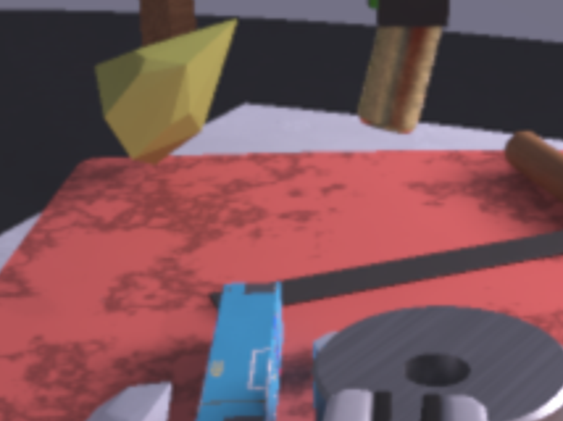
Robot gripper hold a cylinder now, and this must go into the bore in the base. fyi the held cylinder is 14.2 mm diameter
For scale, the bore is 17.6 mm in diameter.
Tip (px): [385, 127]
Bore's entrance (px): [436, 369]
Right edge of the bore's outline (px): [470, 369]
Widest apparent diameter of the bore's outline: 68 px
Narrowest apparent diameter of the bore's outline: 34 px
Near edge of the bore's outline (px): [436, 387]
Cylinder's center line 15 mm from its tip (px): [400, 65]
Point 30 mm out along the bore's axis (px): [437, 262]
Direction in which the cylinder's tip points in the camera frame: [-0.23, 0.92, 0.33]
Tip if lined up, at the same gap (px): [437, 130]
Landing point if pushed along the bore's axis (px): [388, 365]
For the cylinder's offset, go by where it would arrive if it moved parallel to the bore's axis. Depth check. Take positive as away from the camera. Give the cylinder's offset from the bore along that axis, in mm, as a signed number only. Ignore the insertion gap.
+2.3
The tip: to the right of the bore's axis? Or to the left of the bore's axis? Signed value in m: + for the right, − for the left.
-0.0122
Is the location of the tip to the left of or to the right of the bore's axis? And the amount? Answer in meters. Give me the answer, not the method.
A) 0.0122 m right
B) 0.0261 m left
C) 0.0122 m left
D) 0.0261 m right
C
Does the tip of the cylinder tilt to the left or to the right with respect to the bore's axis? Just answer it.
Left
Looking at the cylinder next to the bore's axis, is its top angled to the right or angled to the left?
Right
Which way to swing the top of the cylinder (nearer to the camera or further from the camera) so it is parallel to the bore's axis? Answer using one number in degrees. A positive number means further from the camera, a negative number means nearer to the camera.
-9
